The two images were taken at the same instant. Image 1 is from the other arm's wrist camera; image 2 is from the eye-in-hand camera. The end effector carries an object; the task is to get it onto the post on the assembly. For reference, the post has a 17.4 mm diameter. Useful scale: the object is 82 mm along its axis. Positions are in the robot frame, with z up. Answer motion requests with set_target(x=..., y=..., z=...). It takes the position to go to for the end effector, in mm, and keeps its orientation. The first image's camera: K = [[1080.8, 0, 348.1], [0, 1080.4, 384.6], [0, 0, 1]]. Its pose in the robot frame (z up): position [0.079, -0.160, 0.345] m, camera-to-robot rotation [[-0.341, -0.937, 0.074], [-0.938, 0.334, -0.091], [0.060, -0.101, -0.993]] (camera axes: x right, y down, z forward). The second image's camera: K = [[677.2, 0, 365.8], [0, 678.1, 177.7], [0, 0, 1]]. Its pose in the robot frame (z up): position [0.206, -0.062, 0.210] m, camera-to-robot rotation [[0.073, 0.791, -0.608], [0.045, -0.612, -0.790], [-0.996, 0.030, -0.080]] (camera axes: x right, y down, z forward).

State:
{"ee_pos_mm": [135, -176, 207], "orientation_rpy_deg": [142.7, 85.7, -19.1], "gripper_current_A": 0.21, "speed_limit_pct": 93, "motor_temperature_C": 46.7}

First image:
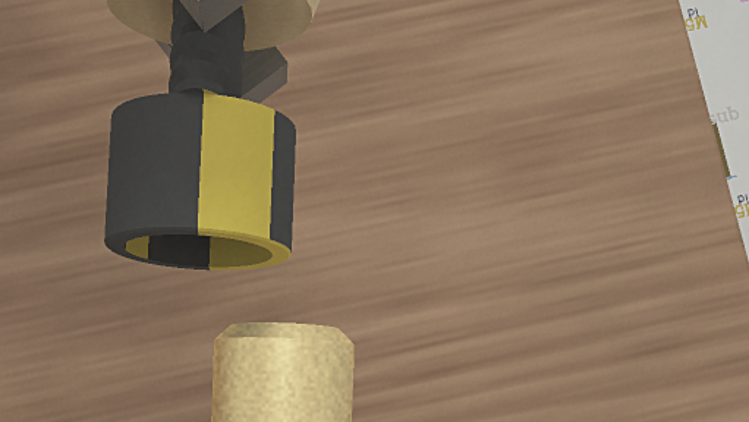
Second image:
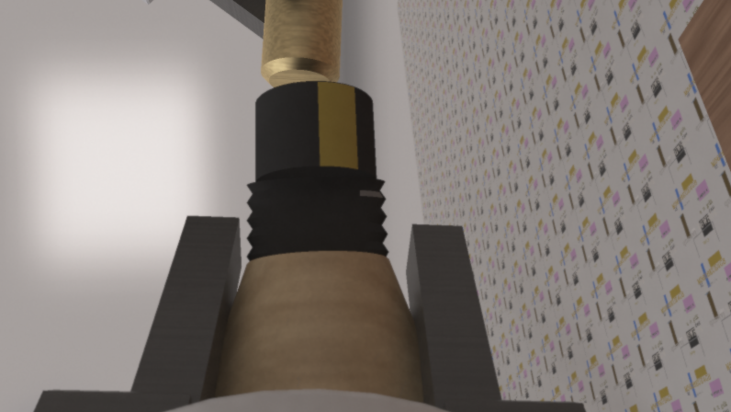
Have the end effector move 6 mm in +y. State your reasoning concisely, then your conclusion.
Now at [135, -176, 207]
Move by [0, 6, 0]
x: 135 + 0 = 135
y: -176 + 6 = -170
z: 207 + 0 = 207
Final answer: set_target(x=135, y=-170, z=207)
